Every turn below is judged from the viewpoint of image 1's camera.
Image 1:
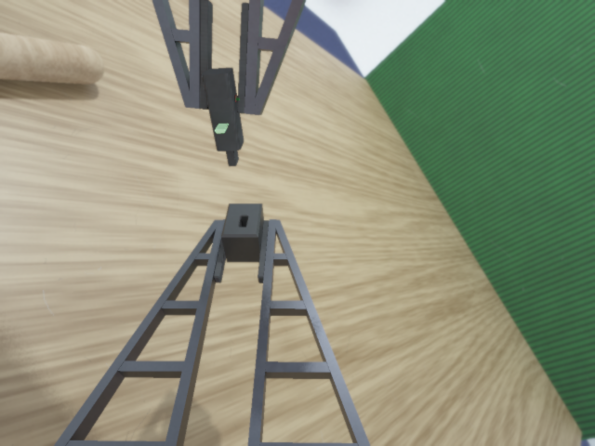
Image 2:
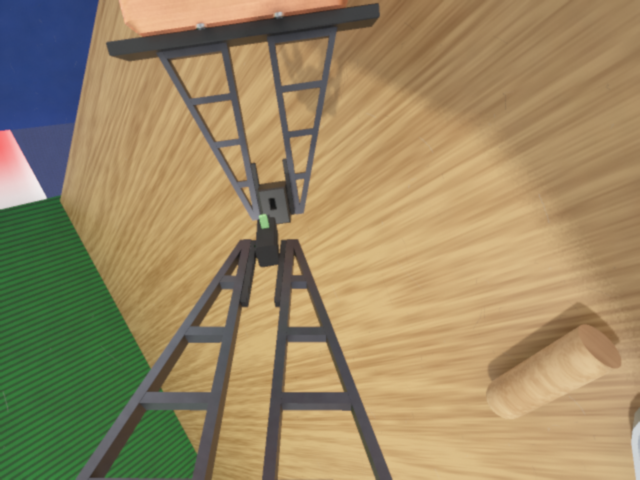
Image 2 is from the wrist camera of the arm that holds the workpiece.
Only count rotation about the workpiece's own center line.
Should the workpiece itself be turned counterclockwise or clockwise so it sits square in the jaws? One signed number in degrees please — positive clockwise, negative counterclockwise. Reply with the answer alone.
6
